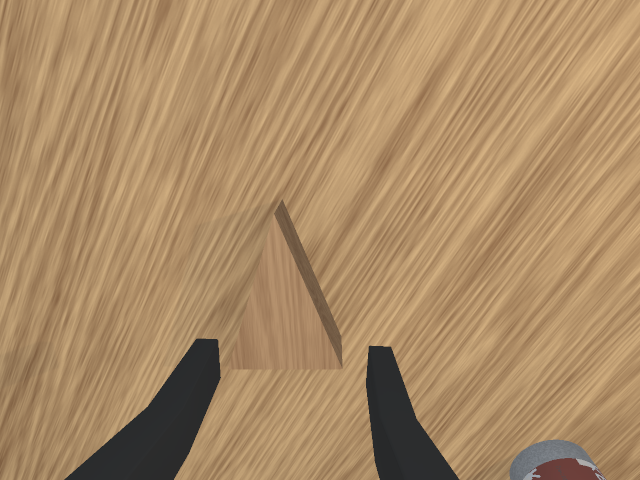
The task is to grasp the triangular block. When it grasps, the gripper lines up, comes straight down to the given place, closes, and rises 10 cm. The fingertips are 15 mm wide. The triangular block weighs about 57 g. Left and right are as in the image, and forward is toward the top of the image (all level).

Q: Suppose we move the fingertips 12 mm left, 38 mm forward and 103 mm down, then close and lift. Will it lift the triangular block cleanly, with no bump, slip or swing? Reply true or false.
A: false
